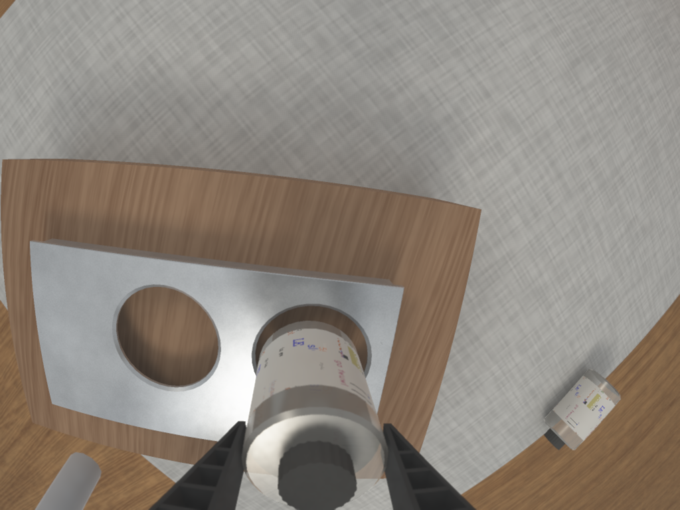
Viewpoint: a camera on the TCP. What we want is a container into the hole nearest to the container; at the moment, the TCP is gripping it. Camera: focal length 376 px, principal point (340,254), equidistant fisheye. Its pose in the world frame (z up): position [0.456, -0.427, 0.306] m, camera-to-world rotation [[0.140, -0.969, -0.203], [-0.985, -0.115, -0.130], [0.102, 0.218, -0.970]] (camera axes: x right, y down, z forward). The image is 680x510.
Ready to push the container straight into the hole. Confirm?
Yes. It's lined up and straight, so push it straight in.

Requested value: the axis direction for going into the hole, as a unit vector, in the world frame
[0.00, 0.00, -1.00]

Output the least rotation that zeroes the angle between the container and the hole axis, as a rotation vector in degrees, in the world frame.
[0, 0, 0]

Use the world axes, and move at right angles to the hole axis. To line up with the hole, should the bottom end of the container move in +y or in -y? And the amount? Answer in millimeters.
1.4 mm -y

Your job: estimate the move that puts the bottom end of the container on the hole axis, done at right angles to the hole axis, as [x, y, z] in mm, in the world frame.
[2.6, -1.4, 0.0]

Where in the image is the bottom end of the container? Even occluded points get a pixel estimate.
(309,364)

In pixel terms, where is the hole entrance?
(311,360)

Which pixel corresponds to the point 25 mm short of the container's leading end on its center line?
(310,388)

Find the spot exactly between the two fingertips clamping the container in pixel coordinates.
(314,439)

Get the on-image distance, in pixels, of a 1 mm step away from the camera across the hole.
1.5

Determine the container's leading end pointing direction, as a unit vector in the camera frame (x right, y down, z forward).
[-0.10, -0.22, 0.97]

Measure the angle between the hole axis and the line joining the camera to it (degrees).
28.7

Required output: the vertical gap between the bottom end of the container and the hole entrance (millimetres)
1.4

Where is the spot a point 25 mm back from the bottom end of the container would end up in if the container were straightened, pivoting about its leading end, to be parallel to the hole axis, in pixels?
(310,388)

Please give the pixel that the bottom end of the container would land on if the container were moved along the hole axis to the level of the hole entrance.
(308,363)
